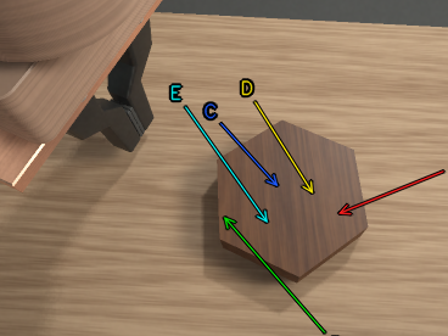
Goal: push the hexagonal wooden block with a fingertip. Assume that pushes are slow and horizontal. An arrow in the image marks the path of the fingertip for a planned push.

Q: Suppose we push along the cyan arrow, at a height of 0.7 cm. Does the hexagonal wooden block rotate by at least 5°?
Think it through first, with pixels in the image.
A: The push goes from [185, 107] to [266, 221].
In the image, it goes mostly down.
The center of mass is at [289, 198].
The push's line passes left of the center of mass.
Pushing down, left of the center of mass, turns it counterclockwise.
Answer: Yes
